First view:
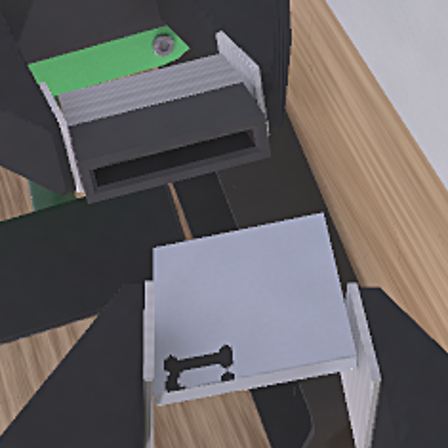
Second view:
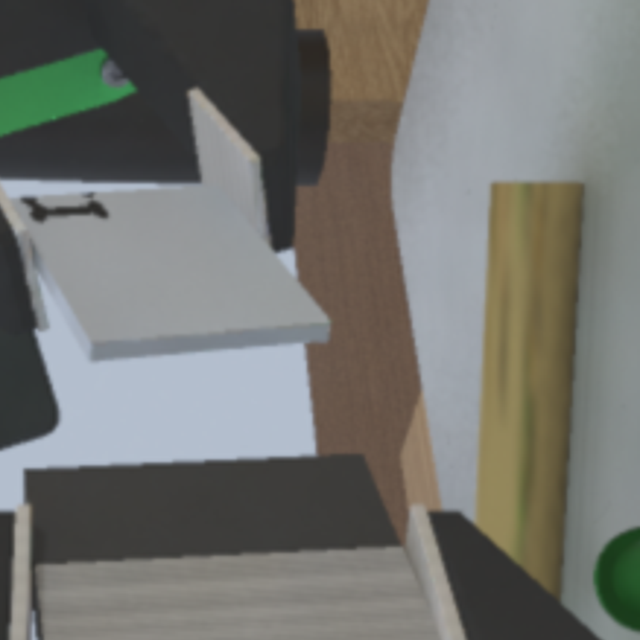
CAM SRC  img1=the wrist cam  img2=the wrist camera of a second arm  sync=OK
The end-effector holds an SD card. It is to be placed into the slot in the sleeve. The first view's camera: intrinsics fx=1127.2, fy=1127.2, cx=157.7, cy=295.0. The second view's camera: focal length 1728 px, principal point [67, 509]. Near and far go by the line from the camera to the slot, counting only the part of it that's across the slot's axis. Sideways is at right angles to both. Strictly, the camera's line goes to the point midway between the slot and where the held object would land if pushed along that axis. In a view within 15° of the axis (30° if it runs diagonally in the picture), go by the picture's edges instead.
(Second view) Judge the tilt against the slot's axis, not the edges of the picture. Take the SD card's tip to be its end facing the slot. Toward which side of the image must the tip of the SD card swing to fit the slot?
Left

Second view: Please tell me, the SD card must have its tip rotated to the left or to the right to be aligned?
To the left.

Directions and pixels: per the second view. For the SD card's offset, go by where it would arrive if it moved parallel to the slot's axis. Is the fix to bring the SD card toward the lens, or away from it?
Away from the lens, 3.0 mm.

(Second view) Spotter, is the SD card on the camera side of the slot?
Yes

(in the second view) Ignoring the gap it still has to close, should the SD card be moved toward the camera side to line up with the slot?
No

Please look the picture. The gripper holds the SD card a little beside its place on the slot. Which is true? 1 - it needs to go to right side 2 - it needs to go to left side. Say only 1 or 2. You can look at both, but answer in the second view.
2

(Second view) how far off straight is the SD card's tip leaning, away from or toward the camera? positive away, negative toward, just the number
+4°

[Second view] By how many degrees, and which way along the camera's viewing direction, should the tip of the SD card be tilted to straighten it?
4° toward the camera
